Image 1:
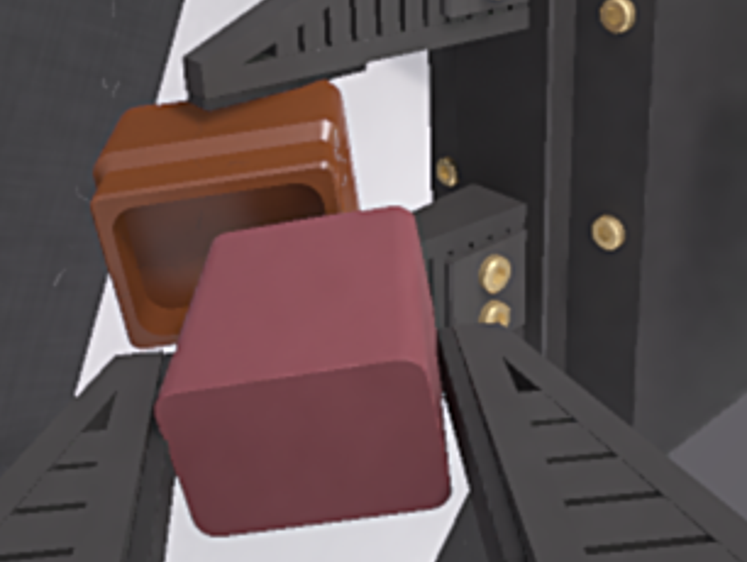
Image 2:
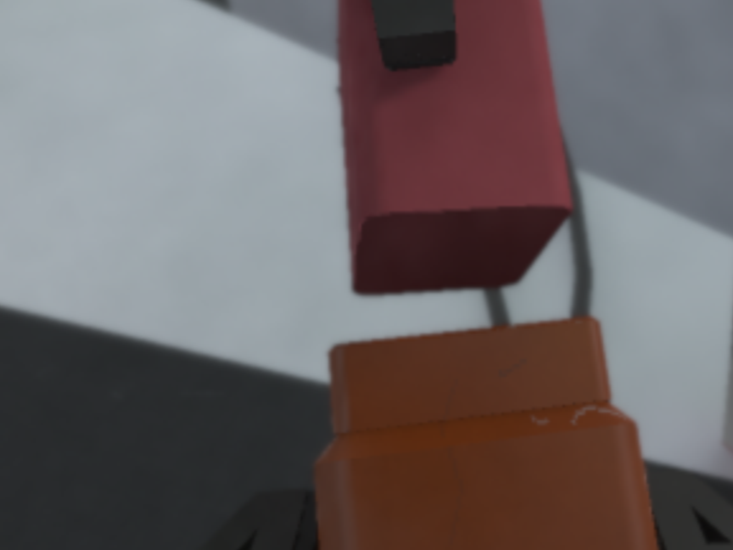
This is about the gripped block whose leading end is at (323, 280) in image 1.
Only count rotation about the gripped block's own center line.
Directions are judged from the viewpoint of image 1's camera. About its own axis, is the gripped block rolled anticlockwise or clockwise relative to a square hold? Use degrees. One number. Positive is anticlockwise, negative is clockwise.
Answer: +9

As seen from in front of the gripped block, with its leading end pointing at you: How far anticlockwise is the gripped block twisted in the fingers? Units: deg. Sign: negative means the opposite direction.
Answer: -9

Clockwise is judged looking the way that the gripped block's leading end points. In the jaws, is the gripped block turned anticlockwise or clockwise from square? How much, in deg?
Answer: anticlockwise, 9 deg

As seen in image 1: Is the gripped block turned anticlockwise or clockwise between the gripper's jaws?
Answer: anticlockwise
